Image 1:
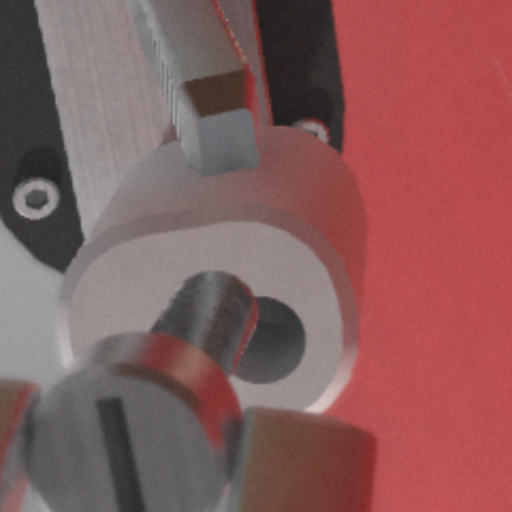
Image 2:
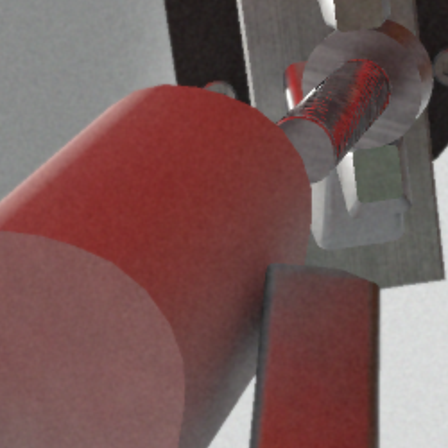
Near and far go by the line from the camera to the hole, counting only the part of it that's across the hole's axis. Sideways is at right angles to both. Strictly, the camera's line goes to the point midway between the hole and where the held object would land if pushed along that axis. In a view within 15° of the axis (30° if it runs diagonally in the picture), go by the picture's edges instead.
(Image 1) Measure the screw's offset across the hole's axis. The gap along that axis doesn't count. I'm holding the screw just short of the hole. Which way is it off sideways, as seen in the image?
Left.
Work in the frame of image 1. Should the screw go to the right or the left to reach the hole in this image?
The right
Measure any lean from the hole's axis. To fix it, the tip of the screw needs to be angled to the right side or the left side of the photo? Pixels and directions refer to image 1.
It needs to be angled to the left side.
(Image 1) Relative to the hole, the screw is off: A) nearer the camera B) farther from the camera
A
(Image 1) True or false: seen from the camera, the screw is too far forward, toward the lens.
True
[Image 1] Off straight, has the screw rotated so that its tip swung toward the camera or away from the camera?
Toward the camera
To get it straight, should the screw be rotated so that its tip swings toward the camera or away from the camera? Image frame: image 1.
Away from the camera
